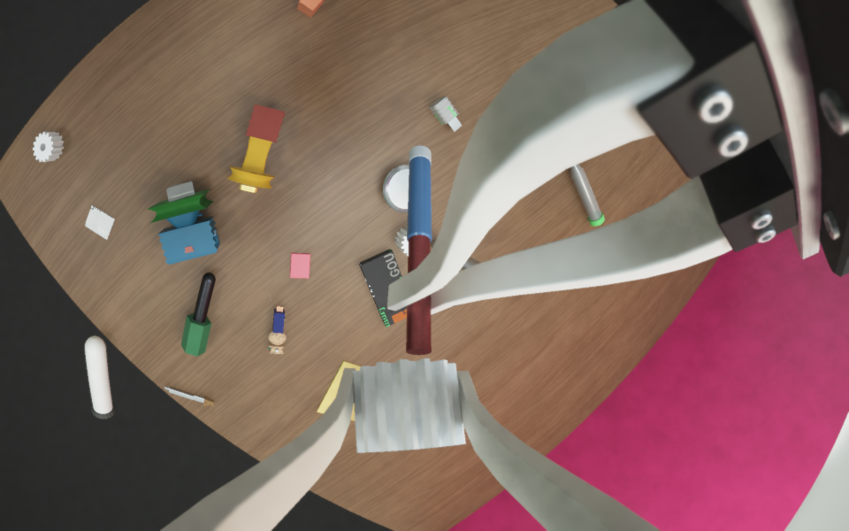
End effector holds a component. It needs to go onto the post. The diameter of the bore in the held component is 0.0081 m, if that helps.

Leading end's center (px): (404, 371)
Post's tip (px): (418, 351)
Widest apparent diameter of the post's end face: 25 px
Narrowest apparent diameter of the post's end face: 7 px
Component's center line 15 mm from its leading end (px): (409, 423)
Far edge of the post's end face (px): (418, 355)
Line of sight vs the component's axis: 78°
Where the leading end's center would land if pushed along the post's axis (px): (404, 352)
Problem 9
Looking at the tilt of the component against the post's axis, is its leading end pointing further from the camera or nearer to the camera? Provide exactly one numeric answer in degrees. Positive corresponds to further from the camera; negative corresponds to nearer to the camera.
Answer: 0
